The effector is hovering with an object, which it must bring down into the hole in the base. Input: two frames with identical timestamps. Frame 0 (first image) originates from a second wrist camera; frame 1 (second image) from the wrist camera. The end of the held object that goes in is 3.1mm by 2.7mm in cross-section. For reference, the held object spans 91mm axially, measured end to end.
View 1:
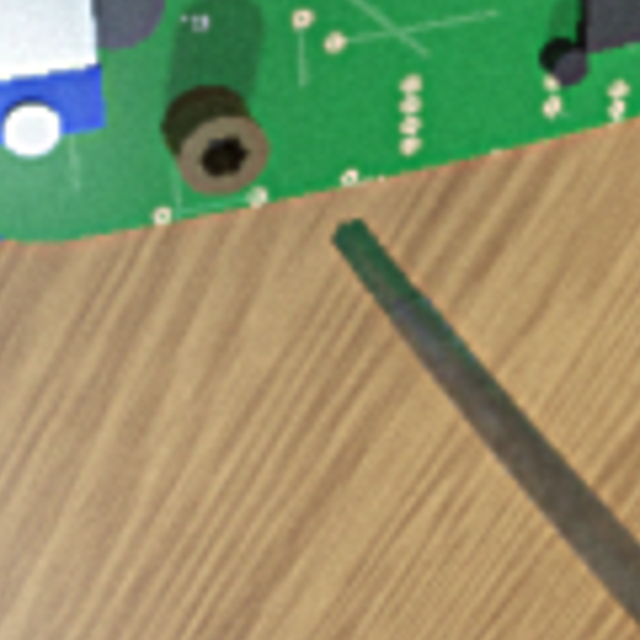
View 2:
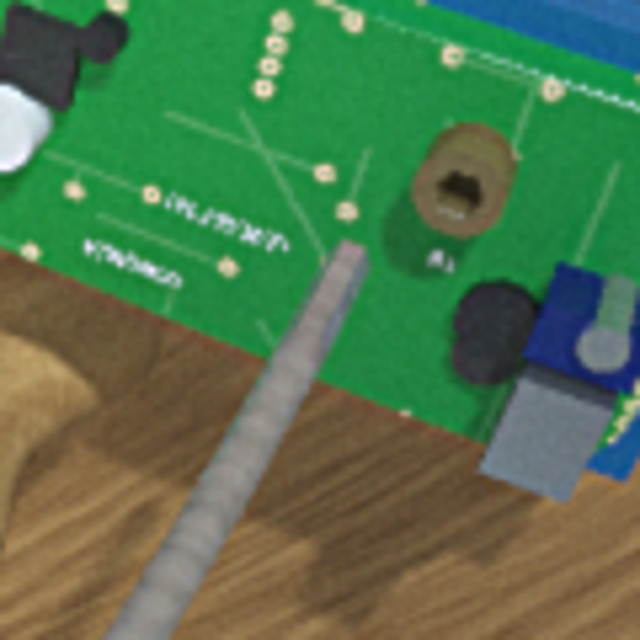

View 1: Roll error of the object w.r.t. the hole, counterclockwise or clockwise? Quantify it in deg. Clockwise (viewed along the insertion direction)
Hard to tell from this view: somewhere between 24° clockwise and 10° counterclockwise. I'd look again from closer, or from another side.
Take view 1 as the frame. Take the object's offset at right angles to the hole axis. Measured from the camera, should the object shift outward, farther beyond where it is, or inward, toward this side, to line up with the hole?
Inward
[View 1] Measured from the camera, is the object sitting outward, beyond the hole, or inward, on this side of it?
Outward
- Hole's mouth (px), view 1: (224, 156)
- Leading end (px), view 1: (350, 234)
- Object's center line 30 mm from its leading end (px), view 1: (565, 500)
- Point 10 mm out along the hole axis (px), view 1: (270, 235)
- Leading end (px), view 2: (350, 256)
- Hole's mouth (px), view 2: (458, 194)
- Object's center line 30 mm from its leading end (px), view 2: (175, 572)
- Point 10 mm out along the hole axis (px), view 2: (427, 266)
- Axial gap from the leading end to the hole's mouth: 11.9 mm
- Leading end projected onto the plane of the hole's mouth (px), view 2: (394, 172)
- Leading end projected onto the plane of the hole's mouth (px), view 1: (289, 143)
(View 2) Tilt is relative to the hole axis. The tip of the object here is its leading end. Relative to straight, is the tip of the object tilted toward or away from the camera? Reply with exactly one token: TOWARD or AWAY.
TOWARD
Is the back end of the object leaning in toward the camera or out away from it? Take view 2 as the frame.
away
